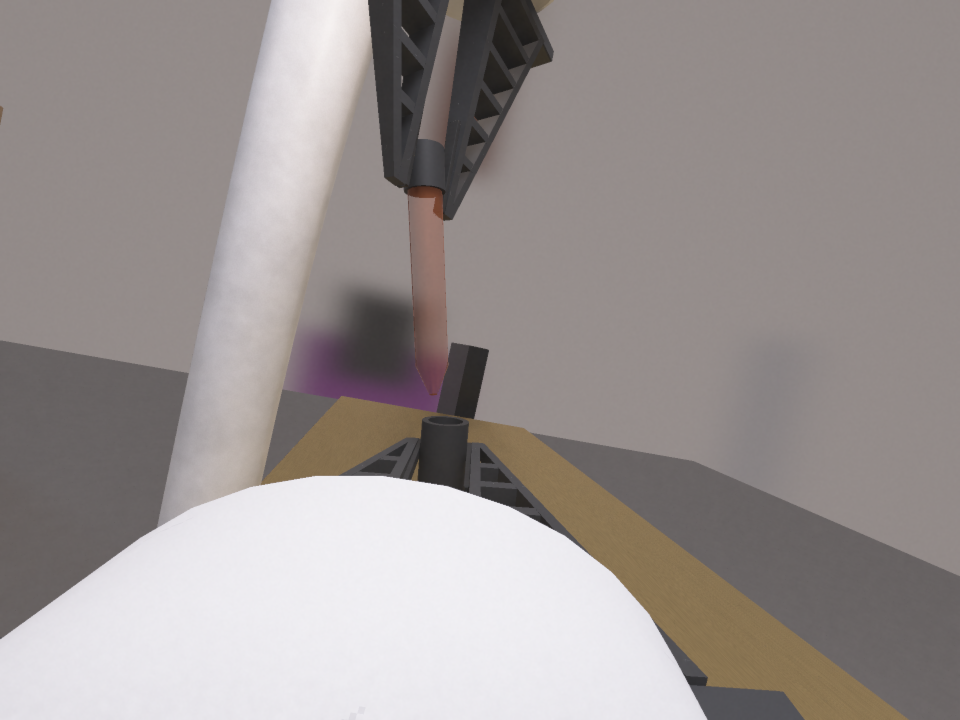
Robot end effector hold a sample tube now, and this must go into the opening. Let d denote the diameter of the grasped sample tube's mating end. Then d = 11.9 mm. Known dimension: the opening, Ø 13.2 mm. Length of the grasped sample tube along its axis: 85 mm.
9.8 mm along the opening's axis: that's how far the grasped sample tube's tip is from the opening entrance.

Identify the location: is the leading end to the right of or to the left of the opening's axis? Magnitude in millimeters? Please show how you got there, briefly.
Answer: Leading end at (433, 394), opening at (445, 420)
Gap along the axis ≈ 9.8 mm
Pushed straight in, it lands at (431, 420)
Its miss has a component of 14.4 px to the left
Scale that way ≈ 2.69 px/mm
Offset = 14.4 / 2.69 = 5.4 mm
Answer: left, 5.4 mm

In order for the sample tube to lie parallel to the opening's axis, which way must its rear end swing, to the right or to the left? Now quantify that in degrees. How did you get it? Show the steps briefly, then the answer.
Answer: Leading end at (433, 394)
50 mm back along its center line: (427, 255)
If it were straight, that would be at (443, 258)
The difference has a component of 16.0 px to the left
At about 2.82 px/mm, that's 16.0 / 2.82 = 5.7 mm
Its rear end leans asin(5.7 / 50) = 7° that way, so its leading end points to the right
Answer: right, 7 degrees

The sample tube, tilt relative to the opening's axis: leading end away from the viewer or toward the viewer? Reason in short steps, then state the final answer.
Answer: If it were straight, the sample tube would be seen about 82° from end-on
It's seen about 77° from end-on
Its rear end leans 82 - 77 = 5° toward the viewer, so its leading end points away from the viewer
Answer: away

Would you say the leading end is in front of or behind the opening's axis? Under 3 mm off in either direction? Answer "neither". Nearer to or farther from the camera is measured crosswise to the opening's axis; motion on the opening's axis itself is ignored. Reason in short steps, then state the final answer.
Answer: Leading end at (433, 394), opening at (445, 420)
Gap along the axis ≈ 9.8 mm
Pushed straight in, it lands at (431, 420)
Its miss has a component of 0.9 px toward the viewer
Scale that way ≈ 0.56 px/mm
Offset = 0.9 / 0.56 = 1.6 mm
Answer: neither

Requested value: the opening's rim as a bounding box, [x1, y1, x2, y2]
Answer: [428, 417, 463, 424]

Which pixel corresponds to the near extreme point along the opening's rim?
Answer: (445, 424)

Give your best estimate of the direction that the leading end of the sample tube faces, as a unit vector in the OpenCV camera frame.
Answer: [0.02, 0.99, 0.13]

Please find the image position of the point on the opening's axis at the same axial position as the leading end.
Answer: (447, 394)
